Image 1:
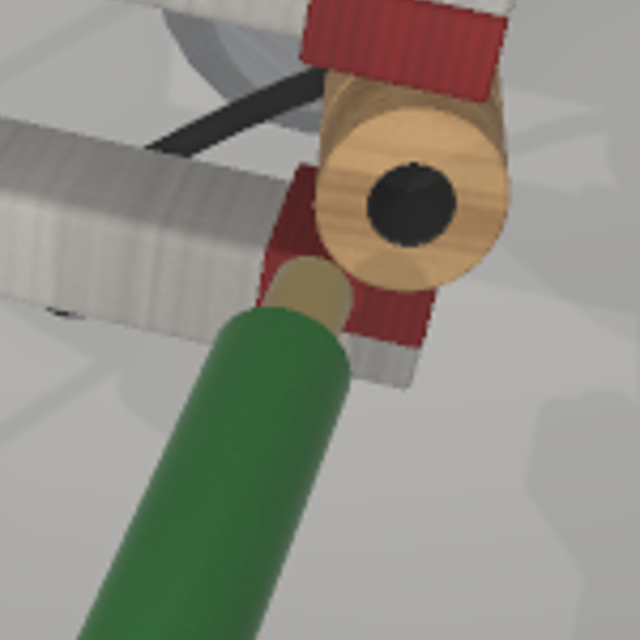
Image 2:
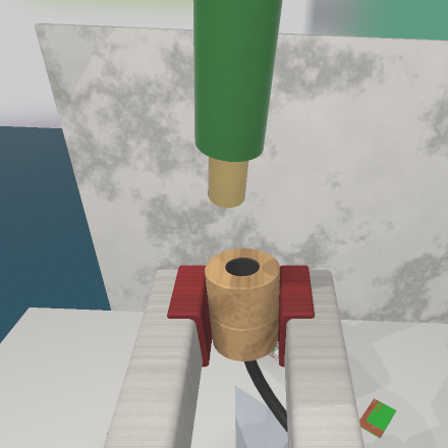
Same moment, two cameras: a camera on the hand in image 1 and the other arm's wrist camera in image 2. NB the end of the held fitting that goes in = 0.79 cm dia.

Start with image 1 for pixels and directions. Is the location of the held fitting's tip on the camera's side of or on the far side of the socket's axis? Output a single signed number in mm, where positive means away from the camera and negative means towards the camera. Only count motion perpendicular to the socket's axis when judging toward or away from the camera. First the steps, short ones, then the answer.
Image 1: leading end at (313, 290), socket at (411, 205)
Image 2: leading end at (226, 197), socket at (242, 266)
Let g be the gap along the axis, d the offset away from image 1's camera, and s the offset to the right in image 1
s ≈ -9.4 mm
In image 1 it looks 7.1 mm out along the axis: 0.46 g + 0.89 d + 0.05 s = 7.1
In image 2 it looks 14.7 mm out along the axis: 0.84 g + 0.05 d + 0.53 s = 14.7
Solving: g = 23.7 mm, d = -3.7 mm
Answer: -3.7
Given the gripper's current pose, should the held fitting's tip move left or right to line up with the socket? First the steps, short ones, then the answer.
Leading end at (313, 290), socket at (411, 205)
Gap along the axis ≈ 23.6 mm
Pushed straight in, it lands at (322, 171)
Its miss has a component of 90.3 px left
Scale that way ≈ 9.62 px/mm
Offset = 90.3 / 9.62 = 9.4 mm
Answer: right
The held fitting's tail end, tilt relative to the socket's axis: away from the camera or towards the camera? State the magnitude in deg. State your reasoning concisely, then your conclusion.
Leading end at (313, 290)
30 mm back along its center line: (224, 502)
If it were straight, that would be at (298, 482)
The difference has a component of 26.9 px away from the camera
At about 9.86 px/mm, that's 26.9 / 9.86 = 2.7 mm
Its tail end leans asin(2.7 / 30) = 5° that way, so its leading end points towards the camera
Answer: away, 5°
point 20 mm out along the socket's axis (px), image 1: (411, 306)
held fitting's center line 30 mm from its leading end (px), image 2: (236, 30)
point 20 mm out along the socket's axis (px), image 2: (239, 195)
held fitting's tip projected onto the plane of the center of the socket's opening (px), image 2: (232, 287)
